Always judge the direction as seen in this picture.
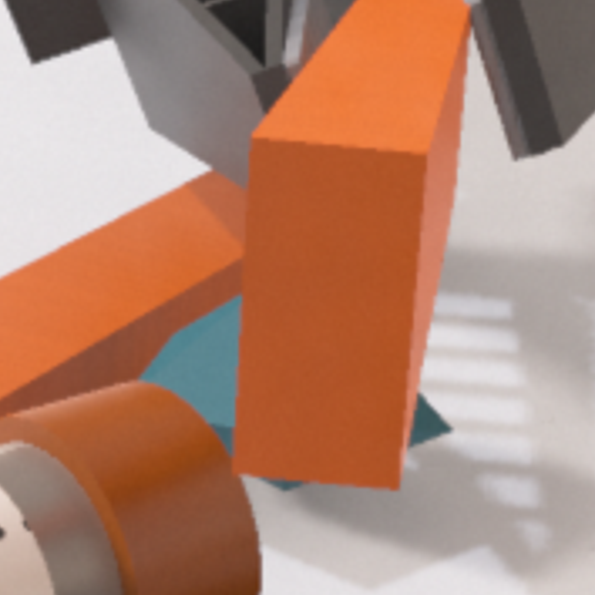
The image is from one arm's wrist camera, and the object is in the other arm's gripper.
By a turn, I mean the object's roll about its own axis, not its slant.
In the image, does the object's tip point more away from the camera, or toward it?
toward

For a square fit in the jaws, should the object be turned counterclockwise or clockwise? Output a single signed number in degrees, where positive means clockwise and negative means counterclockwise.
-23

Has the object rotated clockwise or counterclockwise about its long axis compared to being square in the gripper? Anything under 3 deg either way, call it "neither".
clockwise
